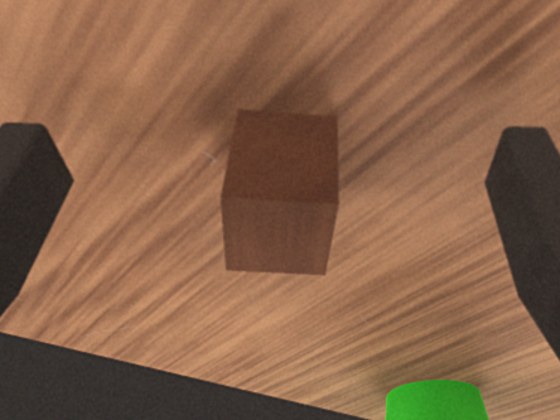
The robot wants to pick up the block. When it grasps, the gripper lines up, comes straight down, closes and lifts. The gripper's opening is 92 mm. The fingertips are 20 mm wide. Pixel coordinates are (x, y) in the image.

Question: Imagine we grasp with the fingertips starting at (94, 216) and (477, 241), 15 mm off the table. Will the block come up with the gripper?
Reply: Yes.
